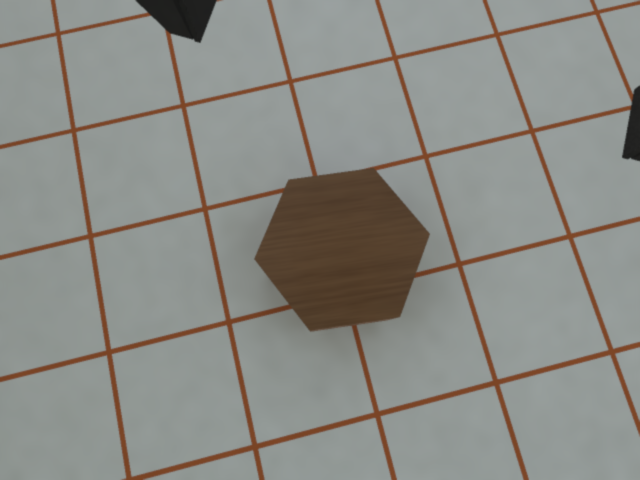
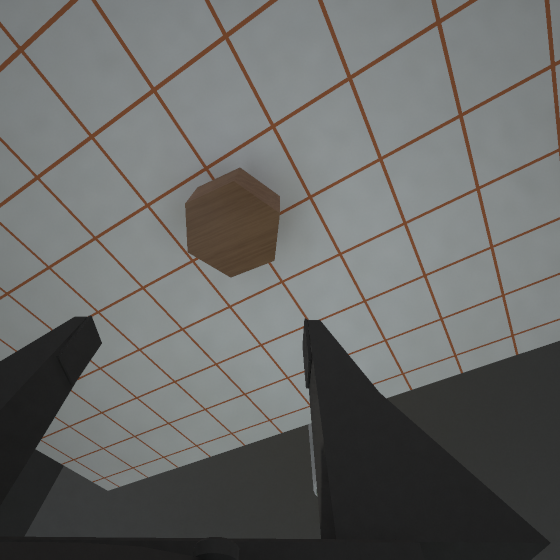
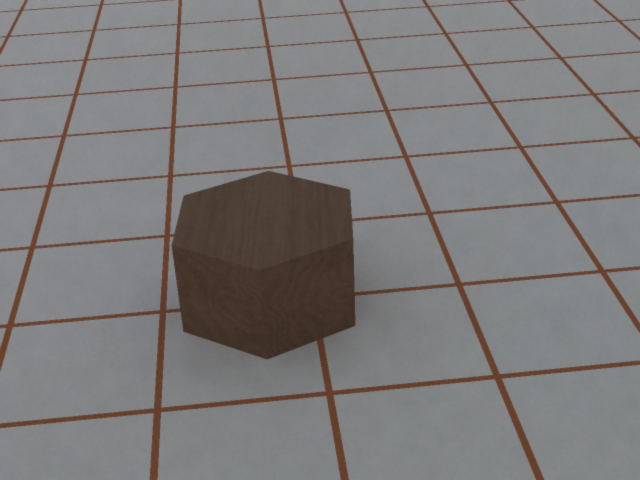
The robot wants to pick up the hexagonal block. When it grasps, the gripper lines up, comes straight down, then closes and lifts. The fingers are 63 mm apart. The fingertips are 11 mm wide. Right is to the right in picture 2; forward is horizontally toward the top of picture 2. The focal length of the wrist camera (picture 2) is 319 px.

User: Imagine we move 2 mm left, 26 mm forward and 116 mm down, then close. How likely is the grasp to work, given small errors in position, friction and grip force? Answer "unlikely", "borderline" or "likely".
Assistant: unlikely

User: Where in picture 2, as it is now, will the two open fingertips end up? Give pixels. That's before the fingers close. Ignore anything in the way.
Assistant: (178, 159) and (289, 161)

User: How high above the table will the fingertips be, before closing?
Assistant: 10 mm

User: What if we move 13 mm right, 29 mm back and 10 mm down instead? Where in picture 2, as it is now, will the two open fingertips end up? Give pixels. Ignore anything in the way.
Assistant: (168, 369) and (333, 371)

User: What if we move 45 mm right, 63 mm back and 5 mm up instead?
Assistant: (253, 459) and (411, 461)

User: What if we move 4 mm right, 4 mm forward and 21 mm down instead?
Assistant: (132, 281) and (310, 284)

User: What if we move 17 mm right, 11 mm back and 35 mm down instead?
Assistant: (187, 294) and (337, 296)

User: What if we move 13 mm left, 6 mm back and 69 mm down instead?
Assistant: (142, 246) and (268, 248)

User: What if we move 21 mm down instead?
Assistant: (125, 291) and (299, 294)
